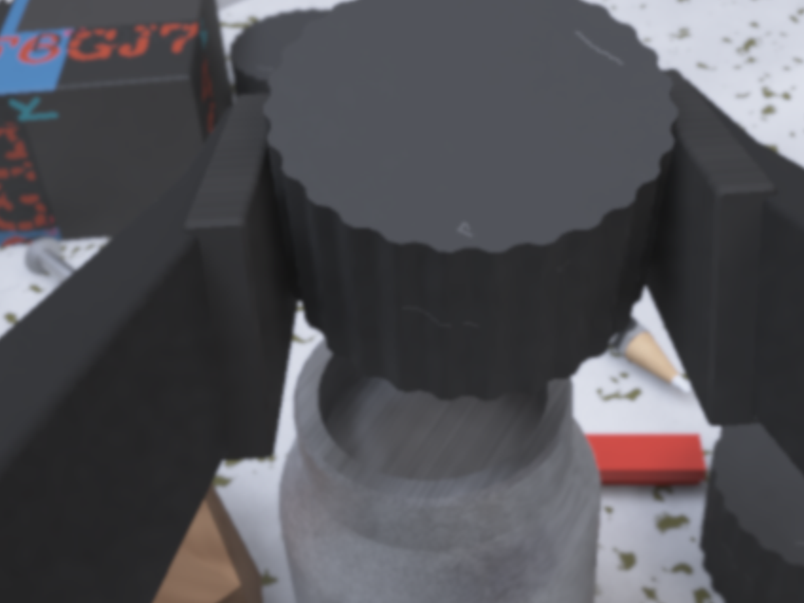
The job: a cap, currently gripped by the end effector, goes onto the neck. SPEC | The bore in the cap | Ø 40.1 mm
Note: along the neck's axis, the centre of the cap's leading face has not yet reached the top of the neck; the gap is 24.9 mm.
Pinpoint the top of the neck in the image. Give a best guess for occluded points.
[432, 386]

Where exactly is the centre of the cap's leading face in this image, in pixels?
[467, 247]

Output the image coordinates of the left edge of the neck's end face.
[297, 393]

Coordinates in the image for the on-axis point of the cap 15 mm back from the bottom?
[469, 162]

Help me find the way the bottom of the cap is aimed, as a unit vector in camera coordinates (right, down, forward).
[0.00, 0.69, 0.72]

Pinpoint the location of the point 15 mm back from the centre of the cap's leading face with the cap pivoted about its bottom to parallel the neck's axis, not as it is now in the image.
[463, 149]

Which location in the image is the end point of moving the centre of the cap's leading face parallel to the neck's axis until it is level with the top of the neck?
[472, 386]

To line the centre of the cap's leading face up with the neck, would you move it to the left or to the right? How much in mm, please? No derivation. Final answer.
Left, 5.4 mm

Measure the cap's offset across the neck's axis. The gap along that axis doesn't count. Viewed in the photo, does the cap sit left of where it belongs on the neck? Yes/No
No

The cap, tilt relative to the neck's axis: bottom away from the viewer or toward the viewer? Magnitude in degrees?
Away, 9°

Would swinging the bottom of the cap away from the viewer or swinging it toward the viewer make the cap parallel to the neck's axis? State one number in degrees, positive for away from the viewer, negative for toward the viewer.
-9

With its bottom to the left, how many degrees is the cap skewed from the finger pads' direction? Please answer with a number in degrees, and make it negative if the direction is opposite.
+2

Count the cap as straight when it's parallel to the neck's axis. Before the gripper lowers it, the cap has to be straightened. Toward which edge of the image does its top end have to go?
Left
